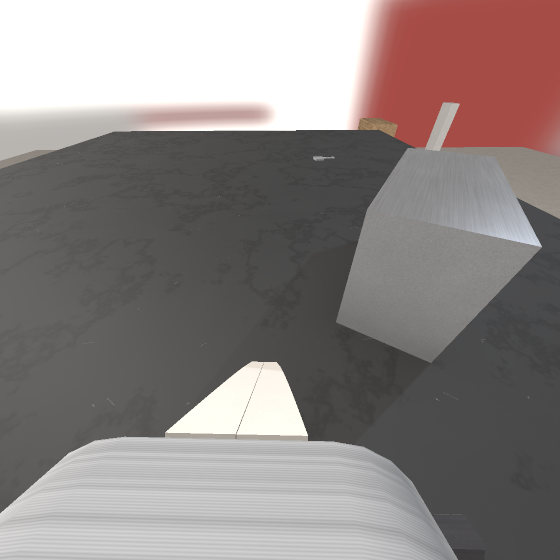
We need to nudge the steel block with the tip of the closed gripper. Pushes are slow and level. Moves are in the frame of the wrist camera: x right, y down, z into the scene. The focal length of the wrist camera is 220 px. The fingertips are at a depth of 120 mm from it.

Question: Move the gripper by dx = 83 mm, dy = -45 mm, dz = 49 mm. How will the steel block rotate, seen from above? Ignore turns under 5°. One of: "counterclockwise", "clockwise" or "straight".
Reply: straight
